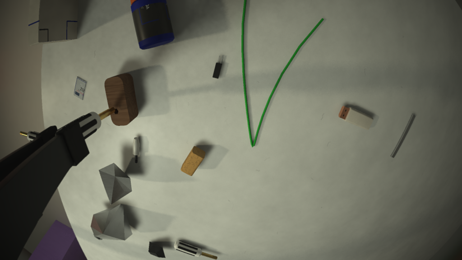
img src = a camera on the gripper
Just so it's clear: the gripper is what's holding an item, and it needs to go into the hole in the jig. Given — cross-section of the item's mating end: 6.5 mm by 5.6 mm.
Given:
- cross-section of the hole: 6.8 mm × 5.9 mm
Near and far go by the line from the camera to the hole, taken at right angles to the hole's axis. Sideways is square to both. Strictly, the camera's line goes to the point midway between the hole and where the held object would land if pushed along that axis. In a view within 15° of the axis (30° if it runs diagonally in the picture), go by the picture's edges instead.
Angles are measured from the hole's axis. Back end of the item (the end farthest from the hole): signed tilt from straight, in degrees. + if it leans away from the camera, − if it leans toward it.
-3°

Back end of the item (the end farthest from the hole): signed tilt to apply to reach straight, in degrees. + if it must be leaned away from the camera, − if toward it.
3°

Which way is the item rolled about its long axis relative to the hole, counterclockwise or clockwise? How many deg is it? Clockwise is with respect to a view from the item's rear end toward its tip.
Unclear from this view: somewhere between 34° clockwise and 15° counterclockwise. A closer look or another angle would help.

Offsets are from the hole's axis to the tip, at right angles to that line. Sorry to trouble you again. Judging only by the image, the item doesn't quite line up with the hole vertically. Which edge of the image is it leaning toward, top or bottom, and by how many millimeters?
Top, 3.3 mm

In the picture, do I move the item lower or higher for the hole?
Move it lower in the picture.

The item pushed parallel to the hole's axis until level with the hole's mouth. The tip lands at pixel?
(115, 108)

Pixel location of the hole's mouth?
(115, 111)

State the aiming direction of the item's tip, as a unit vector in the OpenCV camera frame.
[-0.03, -0.36, 0.93]

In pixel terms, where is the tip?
(112, 109)

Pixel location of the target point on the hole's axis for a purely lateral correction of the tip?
(113, 112)

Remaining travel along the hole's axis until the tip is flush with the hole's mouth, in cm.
0.45 cm

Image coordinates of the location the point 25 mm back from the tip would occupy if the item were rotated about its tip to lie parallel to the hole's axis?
(99, 118)
